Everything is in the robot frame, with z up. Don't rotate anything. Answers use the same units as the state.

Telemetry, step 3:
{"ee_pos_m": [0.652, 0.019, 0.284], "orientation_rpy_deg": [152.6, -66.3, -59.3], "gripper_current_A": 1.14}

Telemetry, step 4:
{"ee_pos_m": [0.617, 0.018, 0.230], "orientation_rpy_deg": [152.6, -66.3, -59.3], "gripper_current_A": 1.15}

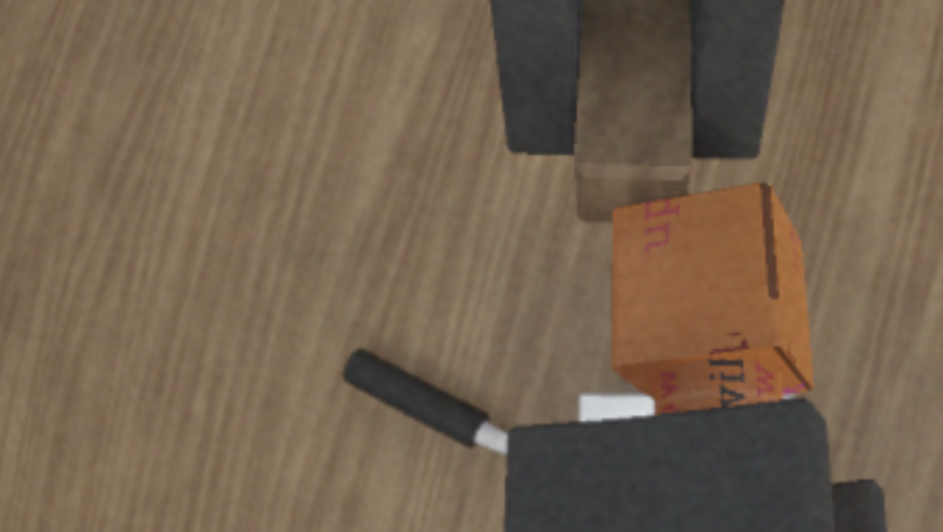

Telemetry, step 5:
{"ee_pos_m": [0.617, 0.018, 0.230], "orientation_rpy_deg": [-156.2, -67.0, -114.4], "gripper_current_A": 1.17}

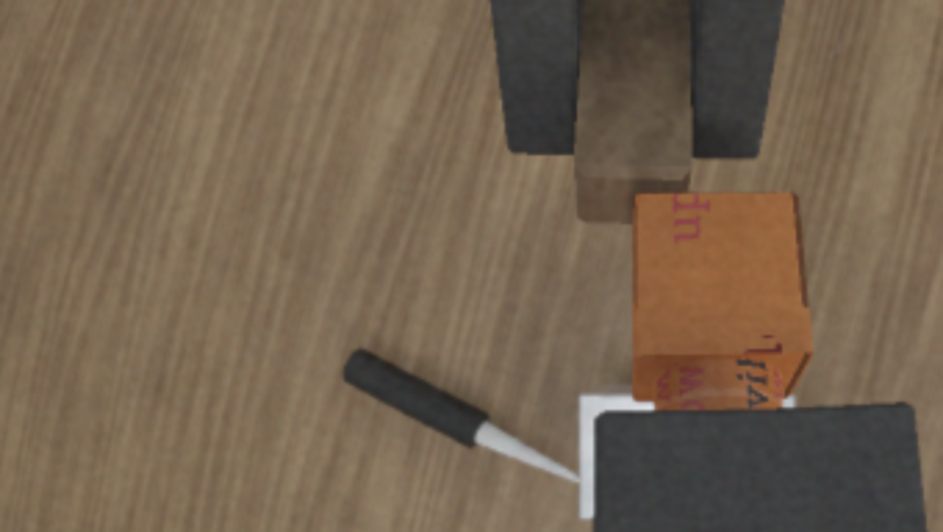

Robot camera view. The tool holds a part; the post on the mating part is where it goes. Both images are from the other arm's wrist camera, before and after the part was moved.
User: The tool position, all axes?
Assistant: [0.617, 0.018, 0.230]

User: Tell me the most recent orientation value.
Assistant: [-156.2, -67.0, -114.4]
